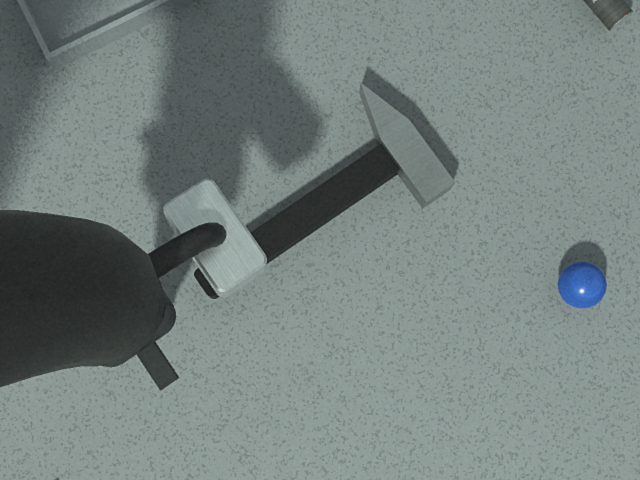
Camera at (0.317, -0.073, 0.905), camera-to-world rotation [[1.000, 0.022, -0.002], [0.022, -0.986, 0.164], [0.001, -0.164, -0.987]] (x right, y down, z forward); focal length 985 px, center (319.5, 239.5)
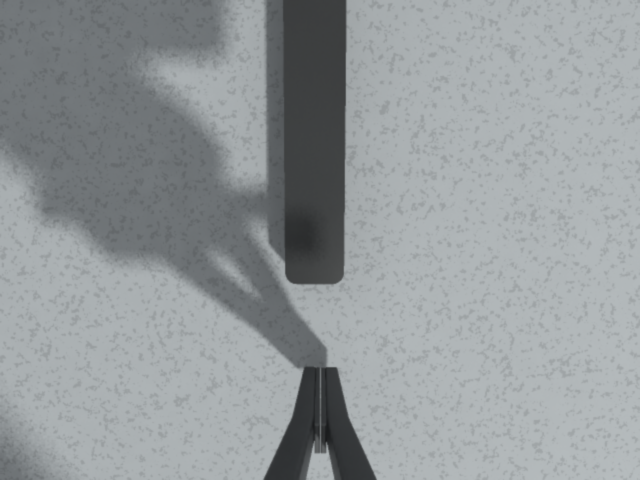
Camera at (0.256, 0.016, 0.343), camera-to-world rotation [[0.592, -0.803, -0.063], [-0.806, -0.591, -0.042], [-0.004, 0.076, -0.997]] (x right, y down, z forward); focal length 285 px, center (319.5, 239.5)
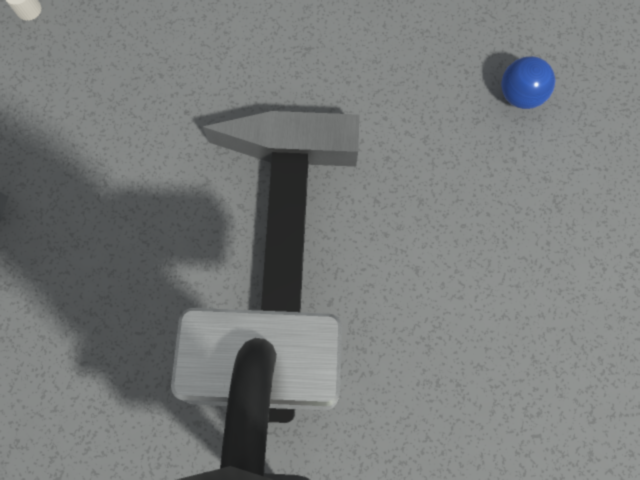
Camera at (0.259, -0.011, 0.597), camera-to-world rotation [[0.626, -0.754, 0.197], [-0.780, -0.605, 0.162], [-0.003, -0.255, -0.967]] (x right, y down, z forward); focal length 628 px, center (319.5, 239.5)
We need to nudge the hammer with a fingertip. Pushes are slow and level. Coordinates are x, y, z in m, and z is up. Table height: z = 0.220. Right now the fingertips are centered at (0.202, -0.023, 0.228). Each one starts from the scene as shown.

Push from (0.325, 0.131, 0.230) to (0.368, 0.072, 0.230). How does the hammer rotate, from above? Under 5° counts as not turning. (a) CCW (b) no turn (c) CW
a

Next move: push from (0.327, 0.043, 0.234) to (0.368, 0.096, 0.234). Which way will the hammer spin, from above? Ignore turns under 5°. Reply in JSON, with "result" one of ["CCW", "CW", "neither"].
{"result": "CW"}

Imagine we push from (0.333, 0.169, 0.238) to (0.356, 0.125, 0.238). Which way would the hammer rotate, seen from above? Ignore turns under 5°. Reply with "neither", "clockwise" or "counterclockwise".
neither

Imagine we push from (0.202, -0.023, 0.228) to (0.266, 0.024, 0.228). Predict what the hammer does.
It slides along with almost no turn.

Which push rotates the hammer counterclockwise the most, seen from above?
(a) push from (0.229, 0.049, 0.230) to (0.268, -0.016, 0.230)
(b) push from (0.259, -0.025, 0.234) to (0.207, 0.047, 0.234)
(a)

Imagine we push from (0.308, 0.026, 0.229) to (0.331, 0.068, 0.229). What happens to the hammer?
It slides, and turns clockwise by about 15° (seen from above).

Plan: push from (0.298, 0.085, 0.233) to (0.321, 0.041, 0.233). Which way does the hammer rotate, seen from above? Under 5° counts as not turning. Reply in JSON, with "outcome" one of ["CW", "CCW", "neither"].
{"outcome": "CCW"}

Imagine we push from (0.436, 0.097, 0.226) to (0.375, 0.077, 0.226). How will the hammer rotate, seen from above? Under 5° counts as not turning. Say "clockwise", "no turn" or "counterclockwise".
clockwise

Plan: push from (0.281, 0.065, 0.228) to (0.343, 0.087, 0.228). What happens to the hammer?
It slides, and turns counterclockwise by about 20° (seen from above).

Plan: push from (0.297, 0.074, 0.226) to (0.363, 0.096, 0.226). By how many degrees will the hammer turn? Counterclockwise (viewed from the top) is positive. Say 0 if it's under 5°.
27

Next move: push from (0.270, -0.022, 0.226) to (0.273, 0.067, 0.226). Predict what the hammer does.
It slides, and turns clockwise by about 25° (seen from above).
